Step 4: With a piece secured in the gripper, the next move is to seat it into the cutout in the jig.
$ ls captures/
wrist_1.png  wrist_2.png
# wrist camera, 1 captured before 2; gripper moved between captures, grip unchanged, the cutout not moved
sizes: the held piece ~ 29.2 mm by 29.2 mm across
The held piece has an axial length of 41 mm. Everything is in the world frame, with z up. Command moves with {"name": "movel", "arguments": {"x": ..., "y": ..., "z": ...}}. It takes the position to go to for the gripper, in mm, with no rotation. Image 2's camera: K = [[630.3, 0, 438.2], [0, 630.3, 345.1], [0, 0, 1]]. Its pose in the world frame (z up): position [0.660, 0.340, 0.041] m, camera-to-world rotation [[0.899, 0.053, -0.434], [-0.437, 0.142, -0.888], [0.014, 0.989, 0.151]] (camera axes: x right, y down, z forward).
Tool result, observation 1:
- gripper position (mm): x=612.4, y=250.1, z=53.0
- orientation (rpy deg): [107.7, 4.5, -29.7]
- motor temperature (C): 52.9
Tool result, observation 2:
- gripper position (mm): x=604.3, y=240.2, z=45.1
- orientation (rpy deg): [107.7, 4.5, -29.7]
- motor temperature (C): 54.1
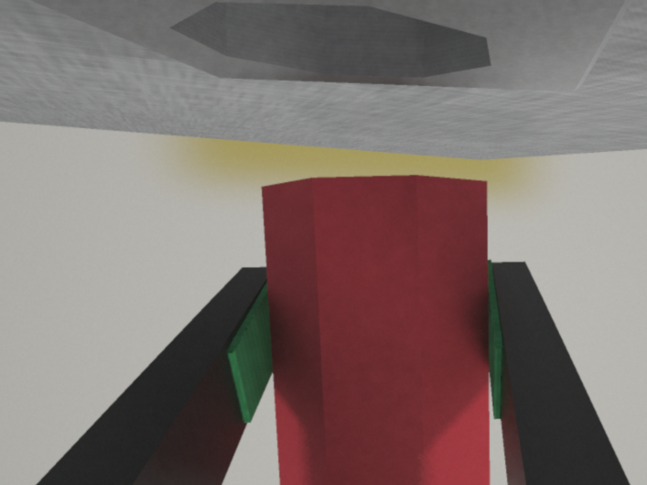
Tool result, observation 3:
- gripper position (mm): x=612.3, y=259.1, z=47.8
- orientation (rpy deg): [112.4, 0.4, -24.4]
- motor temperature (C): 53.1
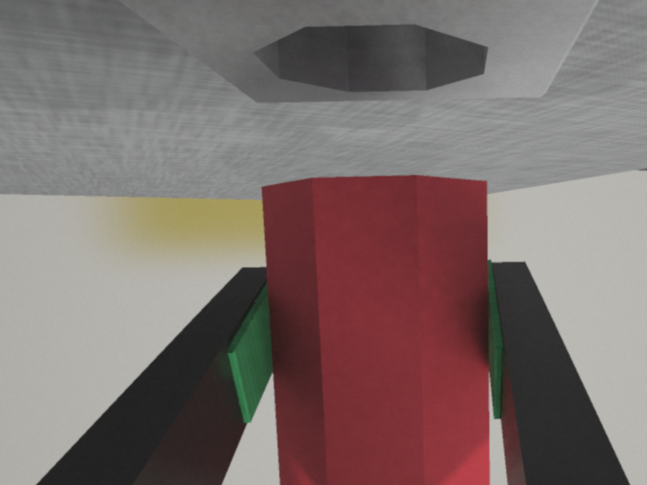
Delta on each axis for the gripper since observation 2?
x=8.0, y=18.9, z=2.7
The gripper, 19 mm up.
{"name": "movel", "arguments": {"x": 612.3, "y": 259.1, "z": 66.8}}
